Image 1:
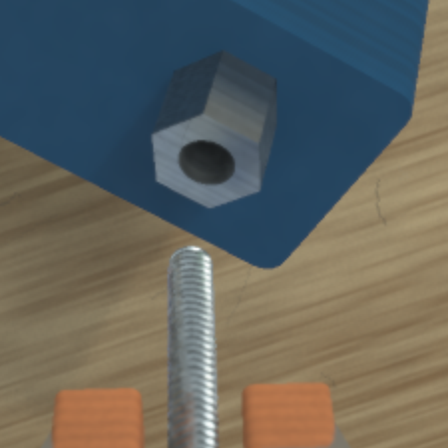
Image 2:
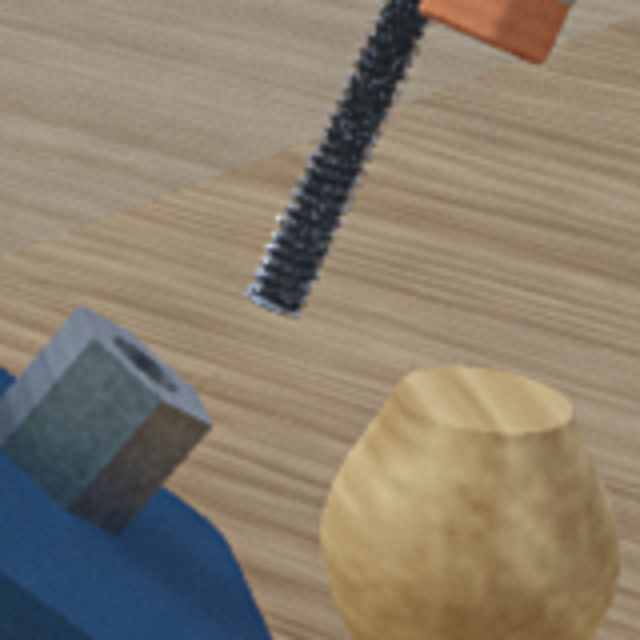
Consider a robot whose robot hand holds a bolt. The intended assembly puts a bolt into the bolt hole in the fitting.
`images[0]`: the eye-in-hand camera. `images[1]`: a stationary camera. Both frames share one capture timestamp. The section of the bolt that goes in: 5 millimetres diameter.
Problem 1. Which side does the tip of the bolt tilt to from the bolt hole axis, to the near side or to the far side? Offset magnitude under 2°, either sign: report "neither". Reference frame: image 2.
neither
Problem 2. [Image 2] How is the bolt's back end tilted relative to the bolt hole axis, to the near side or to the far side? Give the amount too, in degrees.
far side, 1°
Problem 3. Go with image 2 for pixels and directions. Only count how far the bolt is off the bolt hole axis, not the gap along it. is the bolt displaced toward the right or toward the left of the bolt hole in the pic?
toward the right
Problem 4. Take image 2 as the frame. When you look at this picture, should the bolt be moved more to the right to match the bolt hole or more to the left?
left
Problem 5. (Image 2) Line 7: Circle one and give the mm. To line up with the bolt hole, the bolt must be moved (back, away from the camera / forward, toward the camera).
Forward, toward the camera, 5.2 mm
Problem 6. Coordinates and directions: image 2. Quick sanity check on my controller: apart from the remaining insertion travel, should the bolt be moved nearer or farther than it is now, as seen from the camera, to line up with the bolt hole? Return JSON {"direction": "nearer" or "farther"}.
{"direction": "nearer"}
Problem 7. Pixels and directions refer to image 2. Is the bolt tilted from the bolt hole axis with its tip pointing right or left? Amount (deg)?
right, 16°
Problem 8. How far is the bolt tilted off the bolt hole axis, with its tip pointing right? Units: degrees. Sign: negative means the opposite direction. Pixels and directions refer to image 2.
16
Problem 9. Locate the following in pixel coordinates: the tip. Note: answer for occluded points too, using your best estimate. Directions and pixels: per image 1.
(190, 262)
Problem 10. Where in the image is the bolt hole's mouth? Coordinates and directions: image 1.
(206, 163)
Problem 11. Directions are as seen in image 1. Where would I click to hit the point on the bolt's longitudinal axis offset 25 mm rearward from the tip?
(193, 418)
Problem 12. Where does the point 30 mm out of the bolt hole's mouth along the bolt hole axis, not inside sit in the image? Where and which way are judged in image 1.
(145, 367)
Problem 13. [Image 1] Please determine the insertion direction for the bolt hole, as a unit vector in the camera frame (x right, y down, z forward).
[0.23, -0.74, 0.63]
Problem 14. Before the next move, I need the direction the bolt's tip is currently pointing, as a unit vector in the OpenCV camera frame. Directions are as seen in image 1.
[0.02, -0.63, 0.78]
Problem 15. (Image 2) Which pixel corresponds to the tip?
(272, 307)
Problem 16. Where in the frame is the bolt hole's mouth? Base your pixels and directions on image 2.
(146, 364)
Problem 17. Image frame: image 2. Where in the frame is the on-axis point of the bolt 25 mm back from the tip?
(404, 16)
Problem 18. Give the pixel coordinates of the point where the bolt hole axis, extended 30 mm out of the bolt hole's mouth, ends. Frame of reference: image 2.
(399, 69)
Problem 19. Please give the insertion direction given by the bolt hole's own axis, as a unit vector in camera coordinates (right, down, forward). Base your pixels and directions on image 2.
[-0.62, 0.77, 0.17]
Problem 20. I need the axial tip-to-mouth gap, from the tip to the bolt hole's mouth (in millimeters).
9.1 mm
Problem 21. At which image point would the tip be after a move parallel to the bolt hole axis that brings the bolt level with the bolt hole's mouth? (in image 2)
(197, 393)
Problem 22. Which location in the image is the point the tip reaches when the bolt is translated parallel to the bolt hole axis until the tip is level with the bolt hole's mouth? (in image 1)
(206, 207)
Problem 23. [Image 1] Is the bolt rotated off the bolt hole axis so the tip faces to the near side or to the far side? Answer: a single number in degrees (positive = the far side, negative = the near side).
12
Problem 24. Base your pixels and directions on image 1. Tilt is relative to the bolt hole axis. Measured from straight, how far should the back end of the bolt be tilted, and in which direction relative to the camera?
12°, away from the camera
